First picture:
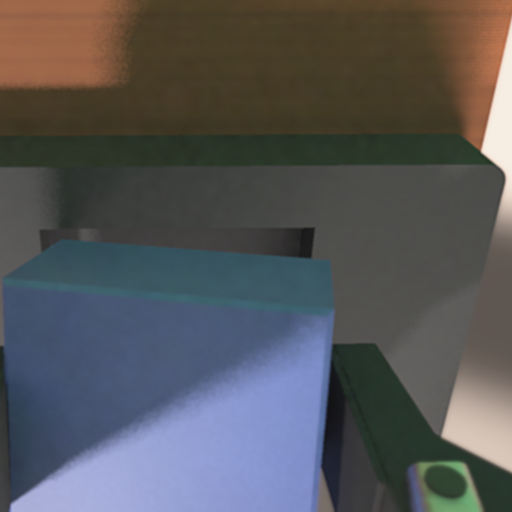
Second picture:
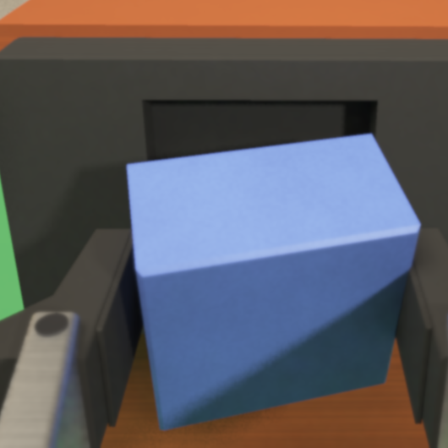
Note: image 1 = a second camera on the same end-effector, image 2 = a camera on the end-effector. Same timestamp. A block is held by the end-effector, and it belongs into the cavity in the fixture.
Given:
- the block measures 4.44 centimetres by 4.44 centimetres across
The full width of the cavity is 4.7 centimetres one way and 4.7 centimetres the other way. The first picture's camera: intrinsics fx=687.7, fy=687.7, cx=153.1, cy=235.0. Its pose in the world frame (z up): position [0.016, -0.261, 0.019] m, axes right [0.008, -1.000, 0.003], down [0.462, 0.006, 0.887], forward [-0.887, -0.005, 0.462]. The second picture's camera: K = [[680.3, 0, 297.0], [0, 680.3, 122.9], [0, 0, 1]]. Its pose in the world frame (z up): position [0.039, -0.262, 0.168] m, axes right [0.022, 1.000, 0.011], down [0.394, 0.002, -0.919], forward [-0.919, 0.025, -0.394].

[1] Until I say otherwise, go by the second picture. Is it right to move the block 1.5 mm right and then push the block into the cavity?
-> Not yet. Swing the block's tail end 14° left and 14° closer to the camera, pivoting on its leading end. Then make that move, and slide it straight in.
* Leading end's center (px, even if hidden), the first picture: (186, 373)
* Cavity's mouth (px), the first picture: (175, 341)
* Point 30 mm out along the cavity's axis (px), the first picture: (183, 462)
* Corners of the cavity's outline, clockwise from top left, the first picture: (39, 229), (315, 227), (290, 435), (57, 437)
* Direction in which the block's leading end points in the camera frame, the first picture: [0.22, -0.22, 0.95]
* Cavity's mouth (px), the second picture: (261, 202)
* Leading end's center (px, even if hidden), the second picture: (252, 232)
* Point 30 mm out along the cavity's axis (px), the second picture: (257, 290)
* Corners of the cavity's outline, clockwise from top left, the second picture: (141, 99), (377, 100), (365, 292), (158, 293)
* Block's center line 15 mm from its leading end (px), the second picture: (268, 291)
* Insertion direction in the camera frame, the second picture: [-0.02, -0.39, 0.92]
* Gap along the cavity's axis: 10.3 mm
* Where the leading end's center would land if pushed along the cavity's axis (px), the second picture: (254, 206)
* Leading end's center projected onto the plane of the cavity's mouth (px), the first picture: (184, 337)
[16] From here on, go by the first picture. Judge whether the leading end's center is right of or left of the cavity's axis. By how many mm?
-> 1.6 mm right
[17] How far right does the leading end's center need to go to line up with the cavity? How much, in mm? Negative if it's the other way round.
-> -1.6
